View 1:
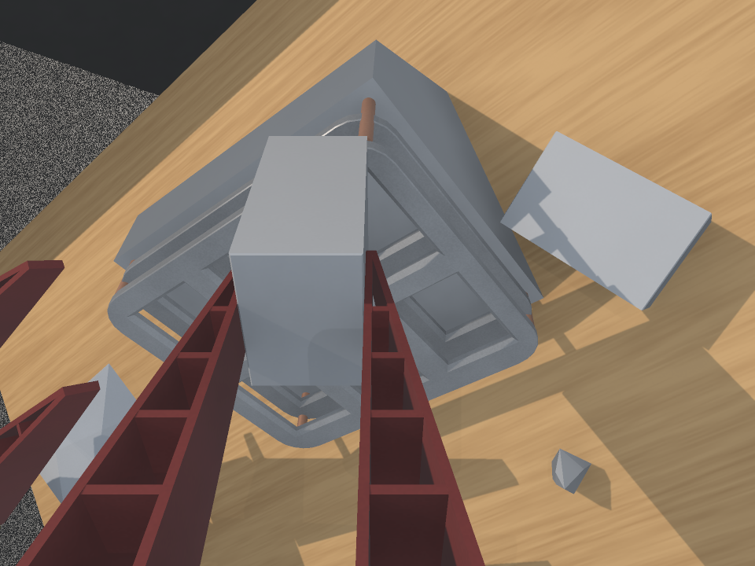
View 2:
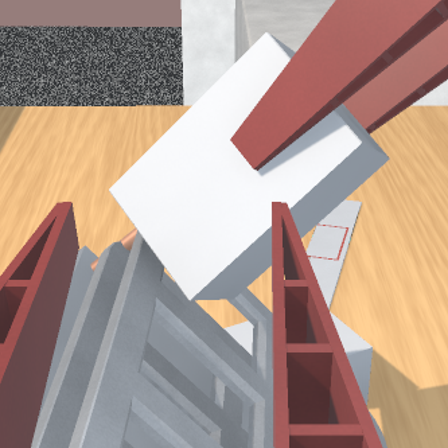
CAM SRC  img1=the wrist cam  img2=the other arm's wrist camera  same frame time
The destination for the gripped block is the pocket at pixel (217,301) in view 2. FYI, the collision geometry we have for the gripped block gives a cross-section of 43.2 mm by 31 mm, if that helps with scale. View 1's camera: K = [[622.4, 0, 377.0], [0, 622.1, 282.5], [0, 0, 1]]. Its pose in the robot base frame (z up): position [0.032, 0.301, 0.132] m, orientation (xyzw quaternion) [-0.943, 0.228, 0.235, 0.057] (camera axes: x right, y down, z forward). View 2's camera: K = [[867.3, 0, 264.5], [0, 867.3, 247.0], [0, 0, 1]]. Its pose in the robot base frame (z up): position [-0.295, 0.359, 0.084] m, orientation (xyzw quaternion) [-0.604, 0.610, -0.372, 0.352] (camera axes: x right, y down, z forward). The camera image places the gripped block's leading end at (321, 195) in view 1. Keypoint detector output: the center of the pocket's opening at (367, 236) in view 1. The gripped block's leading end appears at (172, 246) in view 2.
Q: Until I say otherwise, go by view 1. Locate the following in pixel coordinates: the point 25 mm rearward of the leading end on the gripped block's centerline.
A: (315, 235)
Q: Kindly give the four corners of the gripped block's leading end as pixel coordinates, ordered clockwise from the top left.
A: (269, 135), (367, 135), (368, 249), (281, 249)
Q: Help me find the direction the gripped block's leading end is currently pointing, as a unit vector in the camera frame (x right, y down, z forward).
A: [0.00, -0.60, 0.80]
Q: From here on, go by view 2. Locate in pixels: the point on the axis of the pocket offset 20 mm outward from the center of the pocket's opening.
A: (264, 267)
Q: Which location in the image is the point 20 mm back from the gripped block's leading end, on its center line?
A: (217, 204)
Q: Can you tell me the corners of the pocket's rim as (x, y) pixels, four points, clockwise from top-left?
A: (176, 233), (262, 318), (261, 373), (165, 281)
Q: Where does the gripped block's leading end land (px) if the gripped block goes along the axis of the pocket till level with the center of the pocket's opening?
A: (165, 252)
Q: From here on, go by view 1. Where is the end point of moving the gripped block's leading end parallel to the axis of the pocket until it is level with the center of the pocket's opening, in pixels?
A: (322, 191)
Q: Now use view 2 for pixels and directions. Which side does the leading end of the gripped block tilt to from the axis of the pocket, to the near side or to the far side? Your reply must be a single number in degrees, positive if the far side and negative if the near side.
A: -3.5
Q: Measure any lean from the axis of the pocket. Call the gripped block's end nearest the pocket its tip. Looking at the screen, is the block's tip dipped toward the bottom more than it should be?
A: Yes
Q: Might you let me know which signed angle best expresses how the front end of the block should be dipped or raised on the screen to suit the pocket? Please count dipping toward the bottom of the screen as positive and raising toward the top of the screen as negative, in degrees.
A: -5.2°
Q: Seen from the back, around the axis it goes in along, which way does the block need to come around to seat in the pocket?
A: Counterclockwise
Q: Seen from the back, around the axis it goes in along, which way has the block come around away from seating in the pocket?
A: Clockwise
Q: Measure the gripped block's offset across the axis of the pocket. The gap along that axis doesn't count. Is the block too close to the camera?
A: Yes.
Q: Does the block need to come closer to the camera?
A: No.
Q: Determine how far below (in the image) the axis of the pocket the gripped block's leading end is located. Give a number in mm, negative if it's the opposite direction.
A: -23
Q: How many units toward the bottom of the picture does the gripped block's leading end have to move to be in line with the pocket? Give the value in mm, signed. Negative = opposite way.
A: +23
